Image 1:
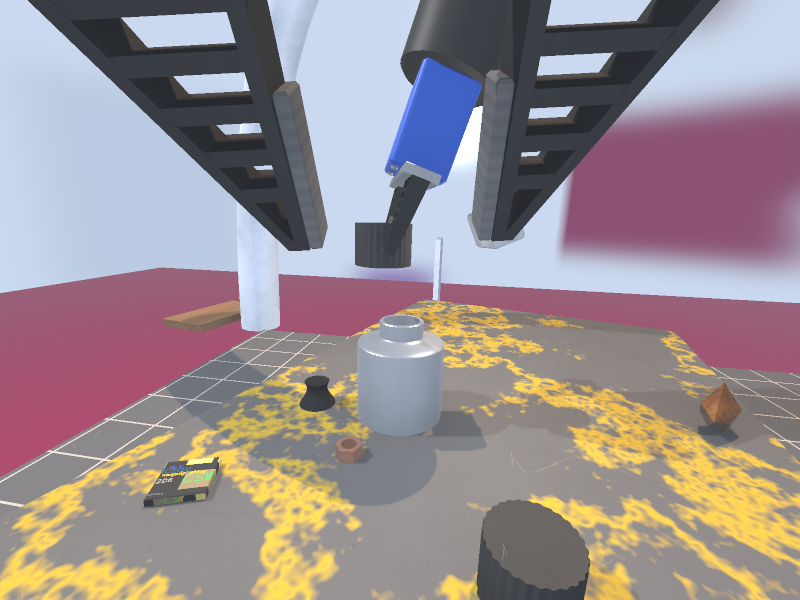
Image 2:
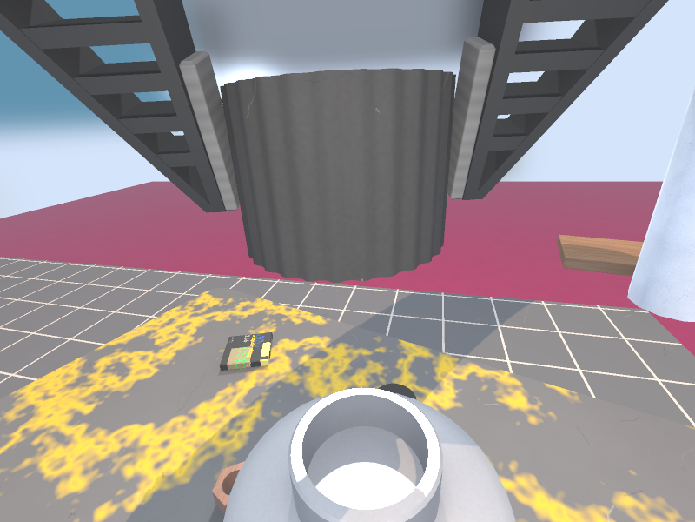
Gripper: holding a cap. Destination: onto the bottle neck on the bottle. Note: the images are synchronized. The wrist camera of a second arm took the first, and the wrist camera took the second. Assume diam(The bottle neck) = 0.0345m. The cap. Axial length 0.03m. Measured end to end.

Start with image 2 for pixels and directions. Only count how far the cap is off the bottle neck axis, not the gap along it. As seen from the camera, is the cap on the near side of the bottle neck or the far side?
far
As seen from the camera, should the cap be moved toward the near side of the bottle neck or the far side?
near
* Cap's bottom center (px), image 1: (383, 264)
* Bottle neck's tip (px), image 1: (401, 320)
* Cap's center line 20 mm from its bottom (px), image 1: (383, 237)
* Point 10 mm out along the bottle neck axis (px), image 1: (402, 307)
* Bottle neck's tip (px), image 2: (364, 442)
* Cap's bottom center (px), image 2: (345, 239)
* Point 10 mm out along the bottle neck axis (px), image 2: (363, 409)
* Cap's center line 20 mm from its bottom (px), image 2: (340, 142)
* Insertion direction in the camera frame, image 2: [0.05, 0.92, 0.39]
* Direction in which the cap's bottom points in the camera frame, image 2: [0.05, 0.92, 0.39]
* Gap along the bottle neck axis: 43.4 mm
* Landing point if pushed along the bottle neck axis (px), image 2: (352, 391)
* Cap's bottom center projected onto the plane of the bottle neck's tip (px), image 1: (382, 321)
